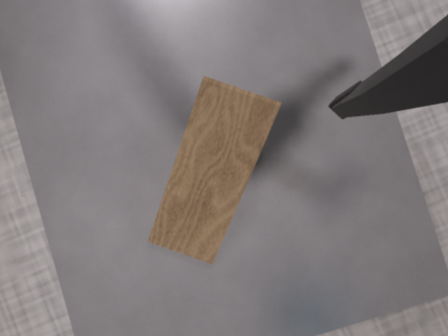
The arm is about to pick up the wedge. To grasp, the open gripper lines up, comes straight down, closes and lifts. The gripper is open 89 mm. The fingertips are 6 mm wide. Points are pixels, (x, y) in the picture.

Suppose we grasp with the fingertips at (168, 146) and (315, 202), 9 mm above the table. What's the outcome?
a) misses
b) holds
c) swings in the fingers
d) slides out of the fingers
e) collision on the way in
b
